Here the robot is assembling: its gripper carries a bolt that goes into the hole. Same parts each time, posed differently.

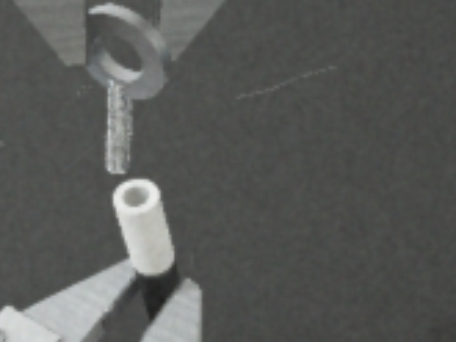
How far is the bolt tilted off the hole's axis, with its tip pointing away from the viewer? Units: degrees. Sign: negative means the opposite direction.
+12
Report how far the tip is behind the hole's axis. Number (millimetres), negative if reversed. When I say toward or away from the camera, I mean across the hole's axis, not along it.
+6.4

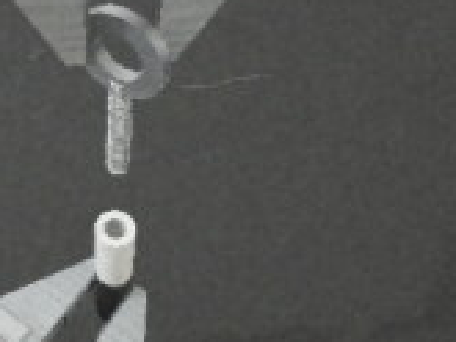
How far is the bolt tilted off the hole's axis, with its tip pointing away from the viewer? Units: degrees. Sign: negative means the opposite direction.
0
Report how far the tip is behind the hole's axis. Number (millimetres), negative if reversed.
0.0

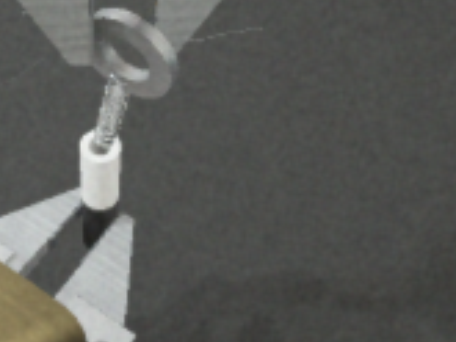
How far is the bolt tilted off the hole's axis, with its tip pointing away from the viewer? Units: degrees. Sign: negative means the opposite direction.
+12
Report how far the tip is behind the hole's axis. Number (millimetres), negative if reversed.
-5.6

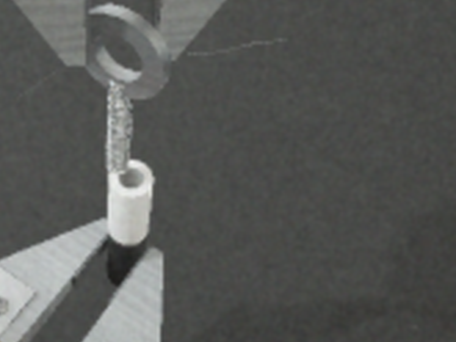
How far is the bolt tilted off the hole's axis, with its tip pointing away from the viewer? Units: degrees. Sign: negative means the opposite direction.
0

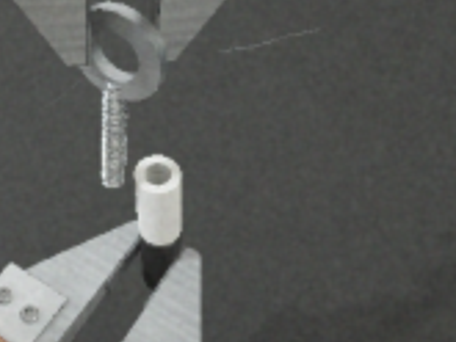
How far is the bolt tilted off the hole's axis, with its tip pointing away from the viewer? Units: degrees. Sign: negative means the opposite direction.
-5
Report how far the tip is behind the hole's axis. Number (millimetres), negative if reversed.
-1.1

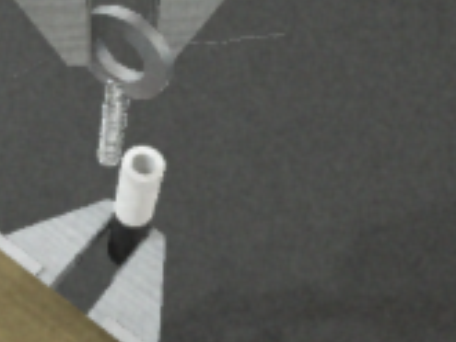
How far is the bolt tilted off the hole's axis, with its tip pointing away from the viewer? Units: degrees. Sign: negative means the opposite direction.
+1
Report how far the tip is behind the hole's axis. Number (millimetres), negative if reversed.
-5.3

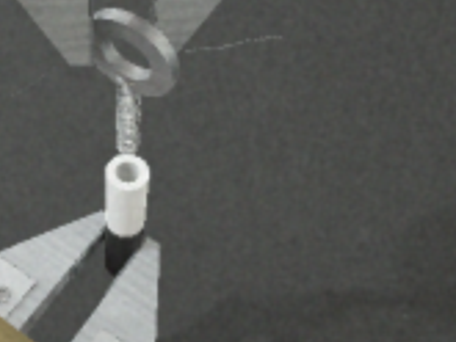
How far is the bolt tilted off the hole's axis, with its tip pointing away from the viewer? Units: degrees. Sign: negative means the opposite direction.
+8
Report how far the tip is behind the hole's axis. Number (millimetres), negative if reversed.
+1.3

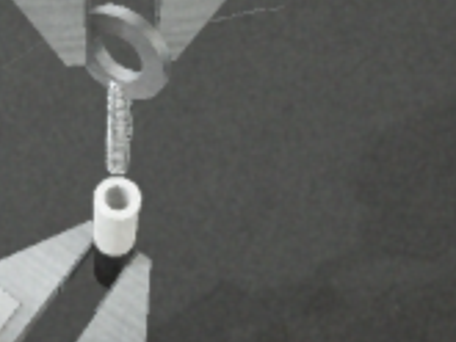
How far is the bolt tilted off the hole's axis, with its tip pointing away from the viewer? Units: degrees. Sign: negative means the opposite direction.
-7
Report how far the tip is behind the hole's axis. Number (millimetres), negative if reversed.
+6.4
